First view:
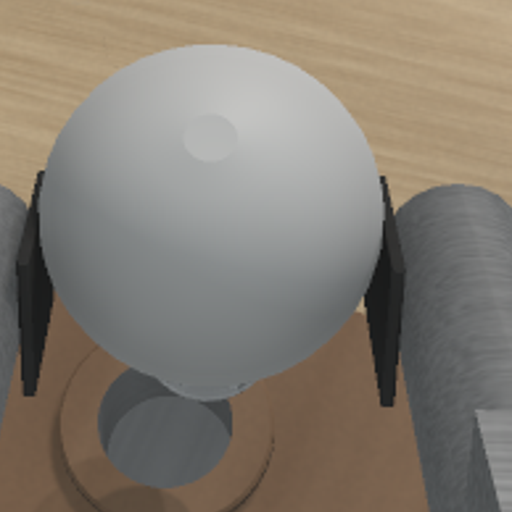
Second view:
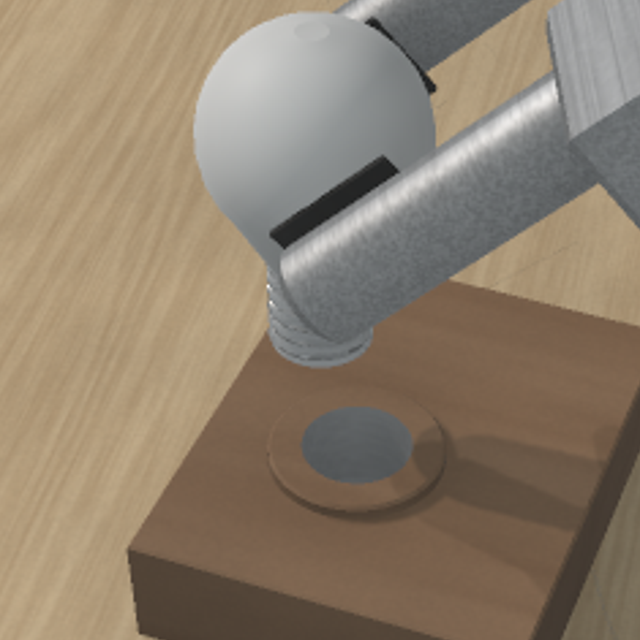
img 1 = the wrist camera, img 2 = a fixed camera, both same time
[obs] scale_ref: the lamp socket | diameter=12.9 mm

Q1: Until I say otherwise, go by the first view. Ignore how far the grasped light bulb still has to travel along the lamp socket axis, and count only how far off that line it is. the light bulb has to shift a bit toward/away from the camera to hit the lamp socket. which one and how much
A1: toward, 3 mm
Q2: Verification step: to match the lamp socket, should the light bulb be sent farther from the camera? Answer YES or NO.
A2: NO
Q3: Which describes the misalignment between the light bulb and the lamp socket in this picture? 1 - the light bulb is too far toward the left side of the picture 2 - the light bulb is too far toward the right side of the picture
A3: 2
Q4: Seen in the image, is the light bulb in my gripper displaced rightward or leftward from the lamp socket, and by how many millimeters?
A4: Rightward, 5 mm
